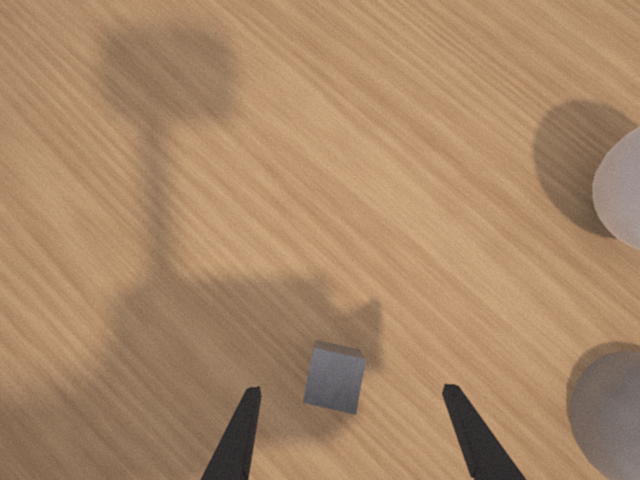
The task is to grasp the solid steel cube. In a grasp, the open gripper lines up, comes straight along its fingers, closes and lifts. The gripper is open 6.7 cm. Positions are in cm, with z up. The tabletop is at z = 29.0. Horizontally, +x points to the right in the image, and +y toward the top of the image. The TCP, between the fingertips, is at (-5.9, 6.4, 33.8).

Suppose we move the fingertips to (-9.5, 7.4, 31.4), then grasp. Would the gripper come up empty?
Yes.
